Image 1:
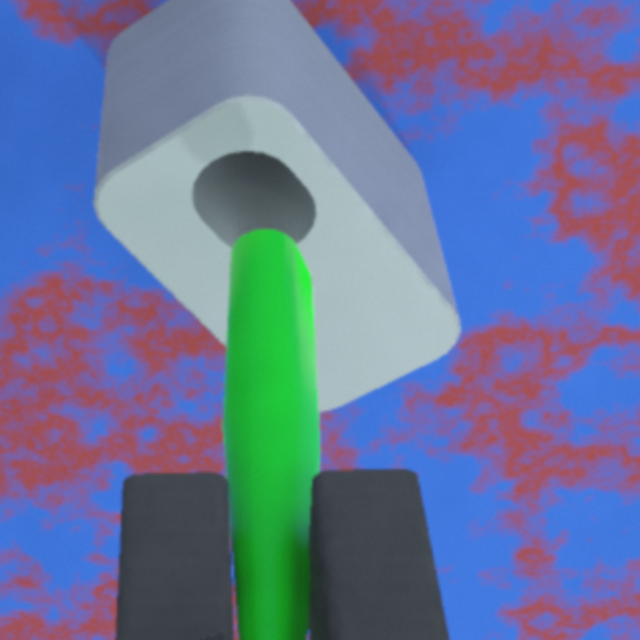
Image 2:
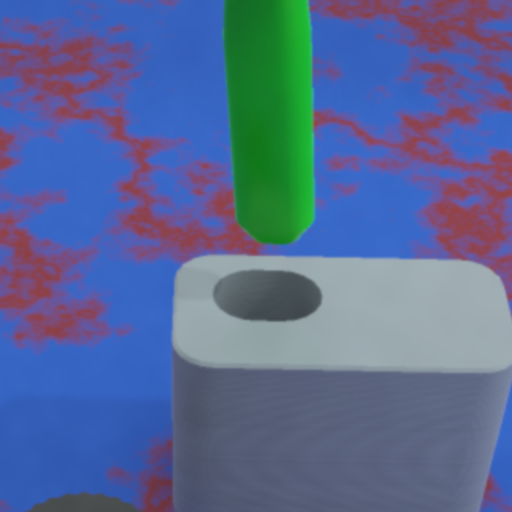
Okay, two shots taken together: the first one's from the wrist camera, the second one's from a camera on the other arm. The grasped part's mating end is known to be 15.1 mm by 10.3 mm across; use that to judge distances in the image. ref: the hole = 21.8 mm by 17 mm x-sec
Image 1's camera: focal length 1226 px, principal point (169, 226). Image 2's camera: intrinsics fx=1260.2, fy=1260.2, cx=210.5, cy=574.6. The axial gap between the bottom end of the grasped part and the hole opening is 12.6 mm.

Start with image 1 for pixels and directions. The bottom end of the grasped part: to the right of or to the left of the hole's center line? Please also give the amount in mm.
Right, 1.9 mm
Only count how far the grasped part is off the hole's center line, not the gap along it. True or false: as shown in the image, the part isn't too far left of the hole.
True
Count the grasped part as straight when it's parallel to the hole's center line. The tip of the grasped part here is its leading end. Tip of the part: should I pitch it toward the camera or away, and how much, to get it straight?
Toward, 5°
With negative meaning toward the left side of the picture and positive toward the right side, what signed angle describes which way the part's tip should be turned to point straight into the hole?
-3°
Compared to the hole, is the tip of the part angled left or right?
Right.
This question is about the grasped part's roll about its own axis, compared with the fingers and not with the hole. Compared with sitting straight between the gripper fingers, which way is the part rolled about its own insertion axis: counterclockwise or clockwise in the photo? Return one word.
counterclockwise
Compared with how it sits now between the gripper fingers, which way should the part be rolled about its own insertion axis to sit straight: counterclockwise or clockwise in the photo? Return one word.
clockwise
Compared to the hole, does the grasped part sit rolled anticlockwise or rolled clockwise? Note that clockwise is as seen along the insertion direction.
Clockwise
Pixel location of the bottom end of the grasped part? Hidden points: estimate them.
(271, 254)
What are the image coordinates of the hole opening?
(254, 204)
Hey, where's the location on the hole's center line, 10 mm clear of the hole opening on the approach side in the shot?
(257, 244)
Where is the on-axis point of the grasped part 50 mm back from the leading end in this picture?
(271, 502)
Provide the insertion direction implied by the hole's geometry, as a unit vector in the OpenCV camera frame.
[0.01, -0.62, 0.78]
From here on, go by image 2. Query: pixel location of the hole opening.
(267, 295)
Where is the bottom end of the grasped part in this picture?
(275, 235)
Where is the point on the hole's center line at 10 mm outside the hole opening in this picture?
(270, 251)
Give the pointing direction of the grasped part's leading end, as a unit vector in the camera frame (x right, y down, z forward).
[0.08, 0.66, 0.75]
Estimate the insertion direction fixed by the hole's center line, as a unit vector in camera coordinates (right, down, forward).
[-0.02, 0.67, 0.75]
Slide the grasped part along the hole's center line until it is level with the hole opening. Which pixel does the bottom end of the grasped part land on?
(272, 290)
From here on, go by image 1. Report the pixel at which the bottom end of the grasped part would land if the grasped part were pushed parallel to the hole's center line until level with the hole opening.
(266, 203)
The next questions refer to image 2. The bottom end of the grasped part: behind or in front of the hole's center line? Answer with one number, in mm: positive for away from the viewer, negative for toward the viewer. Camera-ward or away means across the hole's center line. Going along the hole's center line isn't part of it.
1.7
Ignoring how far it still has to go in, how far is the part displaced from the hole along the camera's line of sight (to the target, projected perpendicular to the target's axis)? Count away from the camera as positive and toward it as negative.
+1.7 mm
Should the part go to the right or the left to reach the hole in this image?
The left
